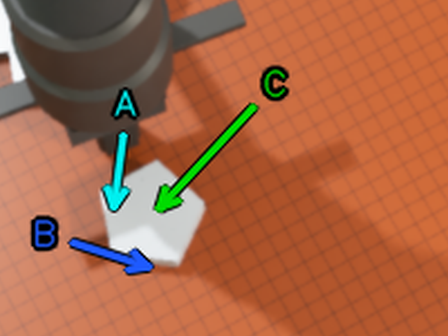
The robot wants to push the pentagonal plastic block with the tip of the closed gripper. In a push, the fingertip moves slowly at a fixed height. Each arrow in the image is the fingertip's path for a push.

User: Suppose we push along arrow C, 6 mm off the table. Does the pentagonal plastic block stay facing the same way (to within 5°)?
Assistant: Yes.
